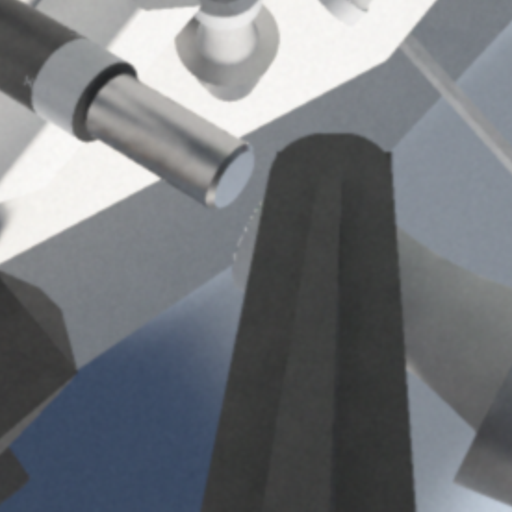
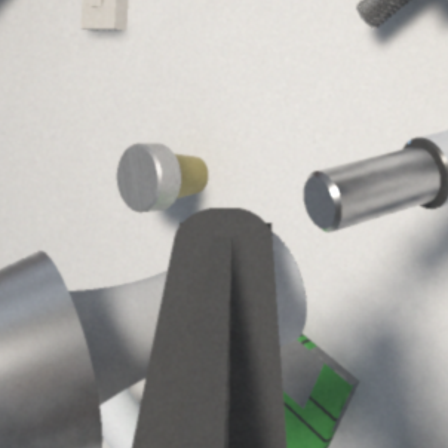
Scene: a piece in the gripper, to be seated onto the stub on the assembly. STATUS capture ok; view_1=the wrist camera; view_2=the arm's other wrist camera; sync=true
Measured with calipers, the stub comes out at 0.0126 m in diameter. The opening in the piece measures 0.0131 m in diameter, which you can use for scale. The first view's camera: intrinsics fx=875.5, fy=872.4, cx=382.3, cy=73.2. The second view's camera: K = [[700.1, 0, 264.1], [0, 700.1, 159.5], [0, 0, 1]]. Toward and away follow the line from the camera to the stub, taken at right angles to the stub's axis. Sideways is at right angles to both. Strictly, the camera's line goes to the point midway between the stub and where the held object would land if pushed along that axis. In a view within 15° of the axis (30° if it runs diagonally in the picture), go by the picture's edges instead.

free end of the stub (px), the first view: (235, 179)
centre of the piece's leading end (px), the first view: (277, 221)
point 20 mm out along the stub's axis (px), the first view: (334, 239)
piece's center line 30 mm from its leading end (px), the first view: (452, 328)
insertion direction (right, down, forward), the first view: [-0.85, -0.44, 0.30]
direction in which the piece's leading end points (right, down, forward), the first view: [-0.85, -0.44, 0.30]
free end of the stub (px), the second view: (318, 202)
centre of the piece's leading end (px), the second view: (273, 283)
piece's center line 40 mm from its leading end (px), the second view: (62, 354)
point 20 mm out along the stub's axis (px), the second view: (230, 227)
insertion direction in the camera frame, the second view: [0.85, -0.19, 0.50]
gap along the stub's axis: 14.3 mm
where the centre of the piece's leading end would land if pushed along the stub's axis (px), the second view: (334, 263)
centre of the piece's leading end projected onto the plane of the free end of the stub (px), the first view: (201, 176)
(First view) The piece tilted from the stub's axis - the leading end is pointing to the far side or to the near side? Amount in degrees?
0 degrees
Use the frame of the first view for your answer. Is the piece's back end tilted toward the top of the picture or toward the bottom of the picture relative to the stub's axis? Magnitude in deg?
0 degrees
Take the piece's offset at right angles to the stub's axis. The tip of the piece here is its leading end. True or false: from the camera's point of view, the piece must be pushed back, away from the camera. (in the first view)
True
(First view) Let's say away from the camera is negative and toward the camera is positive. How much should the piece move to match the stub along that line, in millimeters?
-12.1 mm
